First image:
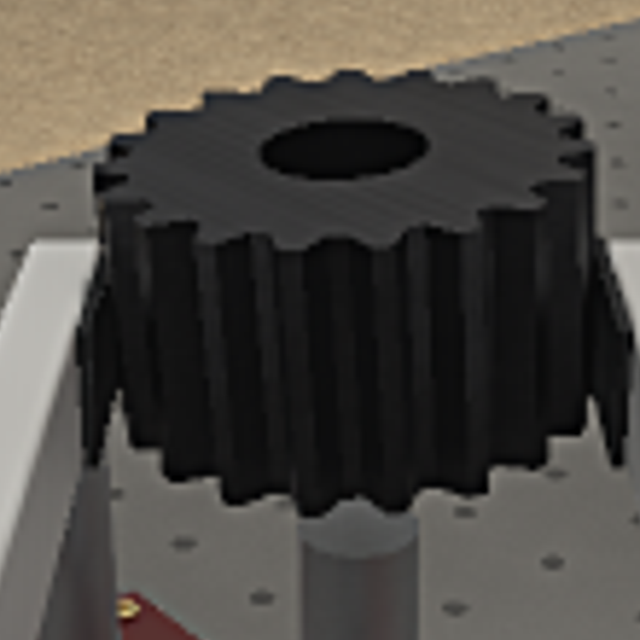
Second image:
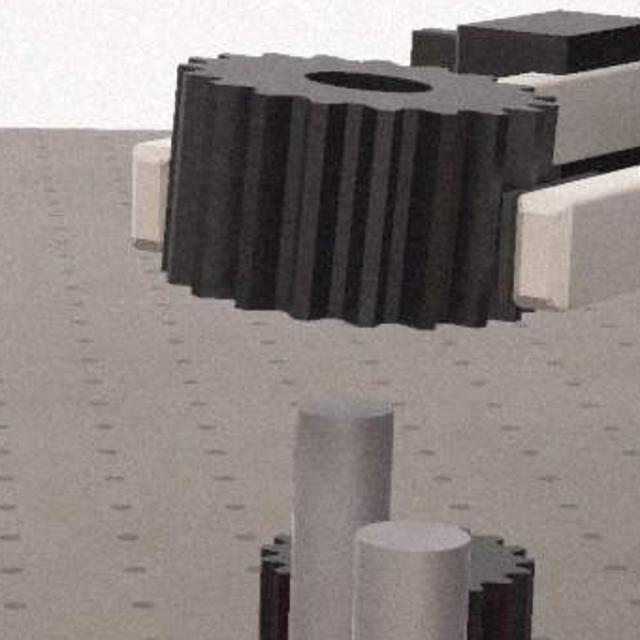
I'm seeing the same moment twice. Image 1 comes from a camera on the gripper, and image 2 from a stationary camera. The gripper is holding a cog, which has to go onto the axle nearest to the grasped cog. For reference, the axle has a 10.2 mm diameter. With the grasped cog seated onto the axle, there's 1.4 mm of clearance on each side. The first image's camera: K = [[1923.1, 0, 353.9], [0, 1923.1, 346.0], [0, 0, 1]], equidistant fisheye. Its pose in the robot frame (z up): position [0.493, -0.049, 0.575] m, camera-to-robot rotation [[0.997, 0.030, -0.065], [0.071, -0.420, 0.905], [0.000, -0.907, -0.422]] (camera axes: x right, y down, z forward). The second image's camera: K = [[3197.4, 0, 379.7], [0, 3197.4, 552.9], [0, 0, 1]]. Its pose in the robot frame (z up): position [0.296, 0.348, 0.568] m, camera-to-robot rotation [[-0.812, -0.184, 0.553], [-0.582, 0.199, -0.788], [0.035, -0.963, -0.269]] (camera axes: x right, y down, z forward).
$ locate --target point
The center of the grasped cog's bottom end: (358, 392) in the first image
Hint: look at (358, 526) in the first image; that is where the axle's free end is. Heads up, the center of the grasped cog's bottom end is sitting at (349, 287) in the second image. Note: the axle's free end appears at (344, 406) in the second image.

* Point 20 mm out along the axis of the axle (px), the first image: (358, 306)
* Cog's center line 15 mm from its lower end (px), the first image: (347, 220)
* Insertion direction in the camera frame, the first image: [0.00, 0.91, 0.42]
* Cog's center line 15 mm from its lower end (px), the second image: (363, 141)
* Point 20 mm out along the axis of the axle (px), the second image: (351, 213)
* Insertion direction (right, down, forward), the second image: [-0.04, 0.96, 0.27]
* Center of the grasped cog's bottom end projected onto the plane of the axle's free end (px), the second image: (345, 407)
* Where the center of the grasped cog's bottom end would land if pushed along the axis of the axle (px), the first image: (358, 526)
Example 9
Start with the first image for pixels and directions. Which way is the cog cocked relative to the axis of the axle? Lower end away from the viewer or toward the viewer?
Away
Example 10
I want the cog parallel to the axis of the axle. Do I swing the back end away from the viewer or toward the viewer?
Away
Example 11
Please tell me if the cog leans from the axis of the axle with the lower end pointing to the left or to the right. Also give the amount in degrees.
3° right
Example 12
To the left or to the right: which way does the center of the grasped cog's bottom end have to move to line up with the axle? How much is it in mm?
0 mm
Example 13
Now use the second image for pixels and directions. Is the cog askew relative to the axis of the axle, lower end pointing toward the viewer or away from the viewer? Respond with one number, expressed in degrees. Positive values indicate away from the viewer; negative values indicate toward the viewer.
0
